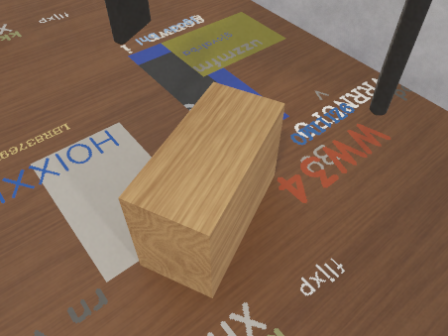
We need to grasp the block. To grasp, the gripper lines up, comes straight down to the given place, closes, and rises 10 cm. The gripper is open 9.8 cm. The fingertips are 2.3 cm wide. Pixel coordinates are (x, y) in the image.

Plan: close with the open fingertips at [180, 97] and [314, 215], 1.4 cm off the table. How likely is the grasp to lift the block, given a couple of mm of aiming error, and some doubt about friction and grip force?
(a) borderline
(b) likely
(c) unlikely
a
